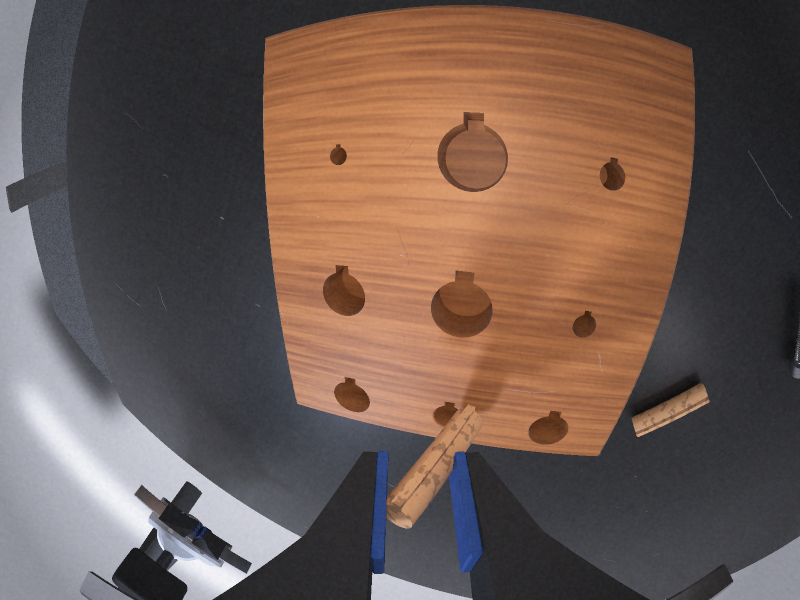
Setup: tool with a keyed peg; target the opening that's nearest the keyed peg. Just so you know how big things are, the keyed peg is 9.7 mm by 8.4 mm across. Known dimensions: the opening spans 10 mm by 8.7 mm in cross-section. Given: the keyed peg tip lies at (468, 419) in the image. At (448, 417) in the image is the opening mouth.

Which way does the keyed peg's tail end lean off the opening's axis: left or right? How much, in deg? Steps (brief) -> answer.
Leading end at (468, 419)
30 mm back along its center line: (408, 499)
If it were straight, that would be at (450, 513)
The difference has a component of 43.7 px left
At about 4.69 px/mm, that's 43.7 / 4.69 = 9.3 mm
Its tail end leans asin(9.3 / 30) = 18° that way, so its leading end points right
Answer: left, 18 degrees
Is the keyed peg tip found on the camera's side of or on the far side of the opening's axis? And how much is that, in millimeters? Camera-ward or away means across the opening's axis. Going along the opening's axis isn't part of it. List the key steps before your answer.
Leading end at (468, 419), opening at (448, 417)
Gap along the axis ≈ 3.7 mm
Pushed straight in, it lands at (470, 410)
Its miss has a component of 10.2 px towards the camera
Scale that way ≈ 2.49 px/mm
Offset = 10.2 / 2.49 = 4.1 mm
Answer: camera's side, 4.1 mm
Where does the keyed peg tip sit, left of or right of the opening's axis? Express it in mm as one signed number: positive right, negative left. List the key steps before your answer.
Leading end at (468, 419), opening at (448, 417)
Gap along the axis ≈ 3.7 mm
Pushed straight in, it lands at (470, 410)
Its miss has a component of 20.3 px right
Scale that way ≈ 3.45 px/mm
Offset = 20.3 / 3.45 = 5.9 mm
Answer: 5.9
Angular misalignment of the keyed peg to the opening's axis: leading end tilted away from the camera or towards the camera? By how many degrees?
towards, 1 degree
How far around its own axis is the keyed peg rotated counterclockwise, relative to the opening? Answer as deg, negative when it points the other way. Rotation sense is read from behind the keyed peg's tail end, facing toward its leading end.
-1
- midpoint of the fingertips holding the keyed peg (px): (420, 464)
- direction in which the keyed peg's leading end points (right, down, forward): [0.56, -0.34, 0.75]
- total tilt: 18 degrees
